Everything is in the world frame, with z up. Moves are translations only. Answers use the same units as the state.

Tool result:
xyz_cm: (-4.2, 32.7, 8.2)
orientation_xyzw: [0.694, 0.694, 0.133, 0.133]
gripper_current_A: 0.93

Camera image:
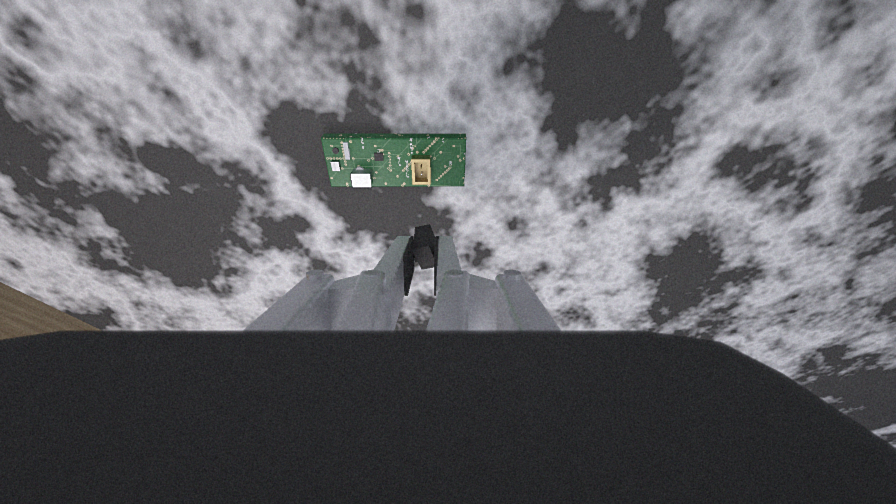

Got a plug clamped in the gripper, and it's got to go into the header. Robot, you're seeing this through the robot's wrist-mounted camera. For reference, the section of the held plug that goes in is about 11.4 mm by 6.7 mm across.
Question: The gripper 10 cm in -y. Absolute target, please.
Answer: (-4.2, 22.7, 8.2)
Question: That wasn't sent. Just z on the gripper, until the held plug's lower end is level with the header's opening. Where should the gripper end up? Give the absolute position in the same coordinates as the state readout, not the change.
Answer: (-4.2, 32.7, 2.4)
